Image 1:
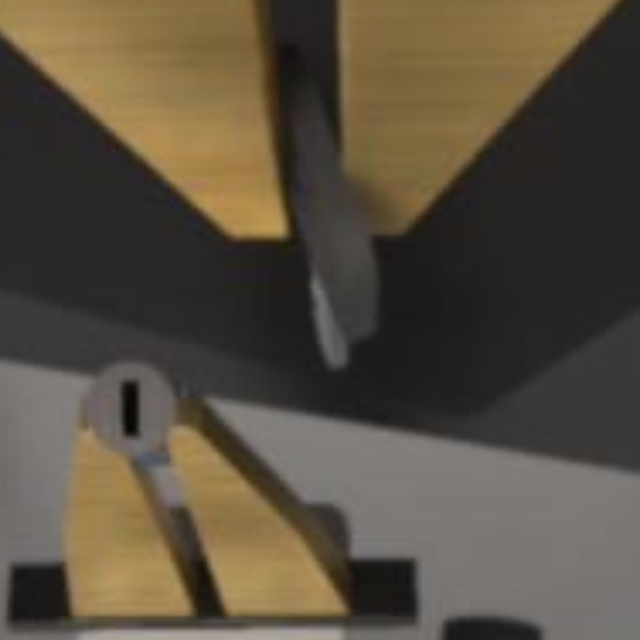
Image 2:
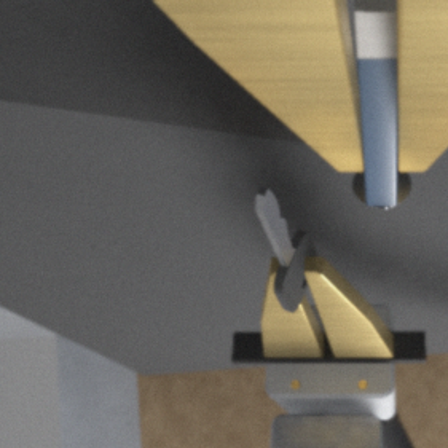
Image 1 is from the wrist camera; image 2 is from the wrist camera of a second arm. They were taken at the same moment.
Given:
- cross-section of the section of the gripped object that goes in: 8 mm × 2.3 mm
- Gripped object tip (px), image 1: [330, 346]
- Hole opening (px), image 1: [130, 409]
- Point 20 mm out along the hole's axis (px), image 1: [101, 391]
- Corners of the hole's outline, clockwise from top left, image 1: [120, 380], [138, 380], [140, 437], [122, 437]
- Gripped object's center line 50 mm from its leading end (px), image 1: [319, 184]
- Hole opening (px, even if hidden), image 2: [381, 184]
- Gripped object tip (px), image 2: [262, 191]
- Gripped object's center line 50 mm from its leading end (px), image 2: [298, 278]
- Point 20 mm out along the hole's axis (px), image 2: [383, 238]
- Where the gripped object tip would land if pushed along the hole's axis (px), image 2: [252, 159]
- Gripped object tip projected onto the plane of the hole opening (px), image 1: [331, 358]

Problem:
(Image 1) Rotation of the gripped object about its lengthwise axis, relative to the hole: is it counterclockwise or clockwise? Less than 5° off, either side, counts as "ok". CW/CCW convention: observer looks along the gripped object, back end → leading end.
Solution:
Counterclockwise

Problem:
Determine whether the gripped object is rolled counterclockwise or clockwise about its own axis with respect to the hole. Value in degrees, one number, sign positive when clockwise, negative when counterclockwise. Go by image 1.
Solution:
-20

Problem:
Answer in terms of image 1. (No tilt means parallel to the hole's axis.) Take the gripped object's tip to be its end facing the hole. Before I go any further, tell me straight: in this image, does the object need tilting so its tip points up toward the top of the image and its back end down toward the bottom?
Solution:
Yes

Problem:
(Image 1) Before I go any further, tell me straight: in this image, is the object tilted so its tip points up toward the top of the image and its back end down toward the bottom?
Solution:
No

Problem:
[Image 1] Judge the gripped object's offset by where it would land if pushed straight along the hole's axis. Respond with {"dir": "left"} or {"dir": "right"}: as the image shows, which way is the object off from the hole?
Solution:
{"dir": "right"}

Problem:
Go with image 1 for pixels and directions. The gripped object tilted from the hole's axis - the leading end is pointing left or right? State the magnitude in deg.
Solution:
Right, 1°

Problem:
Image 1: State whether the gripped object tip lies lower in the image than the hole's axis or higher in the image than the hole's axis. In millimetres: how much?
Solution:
Higher, 7.5 mm

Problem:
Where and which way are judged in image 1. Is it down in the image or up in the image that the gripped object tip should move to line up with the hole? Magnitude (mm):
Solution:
Down, 7.5 mm

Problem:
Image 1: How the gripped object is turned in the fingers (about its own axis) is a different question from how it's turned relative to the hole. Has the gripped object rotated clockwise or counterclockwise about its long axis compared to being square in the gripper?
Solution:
Counterclockwise
